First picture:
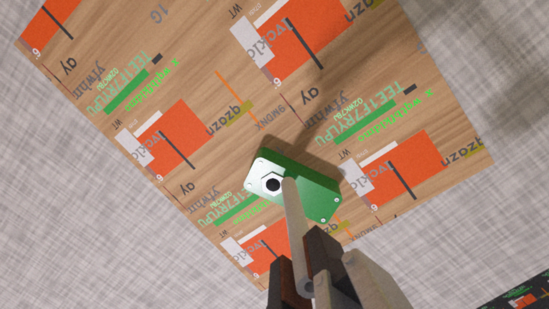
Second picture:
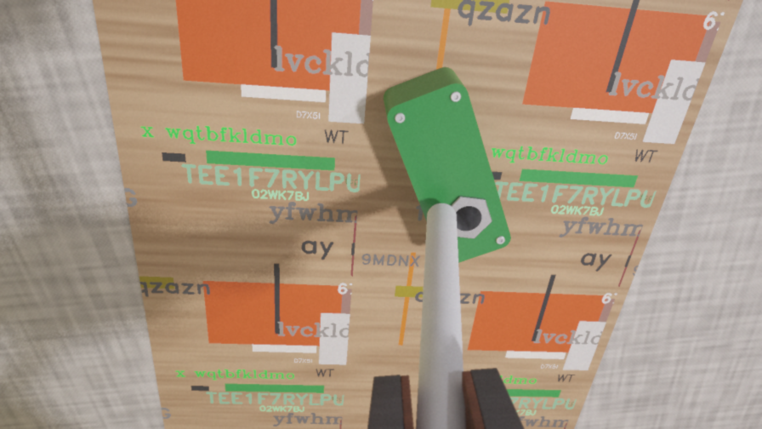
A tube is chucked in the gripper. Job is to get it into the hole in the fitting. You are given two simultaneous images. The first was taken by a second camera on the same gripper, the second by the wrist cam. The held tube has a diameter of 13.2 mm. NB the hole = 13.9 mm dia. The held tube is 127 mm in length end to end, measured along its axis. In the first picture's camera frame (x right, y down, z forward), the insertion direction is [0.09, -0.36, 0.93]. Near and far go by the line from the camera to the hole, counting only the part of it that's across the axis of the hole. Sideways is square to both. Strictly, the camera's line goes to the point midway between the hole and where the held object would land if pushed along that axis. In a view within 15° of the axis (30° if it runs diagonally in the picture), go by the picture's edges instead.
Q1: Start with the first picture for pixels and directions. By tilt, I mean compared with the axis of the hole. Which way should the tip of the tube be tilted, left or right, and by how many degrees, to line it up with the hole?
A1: Right, 6 degrees
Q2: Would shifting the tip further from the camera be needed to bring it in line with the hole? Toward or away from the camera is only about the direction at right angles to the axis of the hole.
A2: yes
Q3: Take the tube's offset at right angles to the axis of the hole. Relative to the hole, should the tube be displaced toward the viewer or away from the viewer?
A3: Away from the viewer
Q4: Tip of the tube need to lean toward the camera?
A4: Yes
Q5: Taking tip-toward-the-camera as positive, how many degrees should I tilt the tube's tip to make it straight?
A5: 7 degrees
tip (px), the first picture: (288, 183)
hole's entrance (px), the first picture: (273, 184)
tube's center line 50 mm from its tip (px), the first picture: (293, 209)
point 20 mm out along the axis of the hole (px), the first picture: (270, 195)
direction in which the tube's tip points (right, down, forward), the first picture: [-0.03, -0.26, 0.96]
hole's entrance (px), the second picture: (467, 218)
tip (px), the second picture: (441, 216)
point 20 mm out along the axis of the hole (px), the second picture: (476, 241)
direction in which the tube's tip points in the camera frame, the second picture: [0.10, -0.48, 0.87]
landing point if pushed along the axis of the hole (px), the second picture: (439, 208)
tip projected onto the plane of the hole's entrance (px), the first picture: (288, 180)
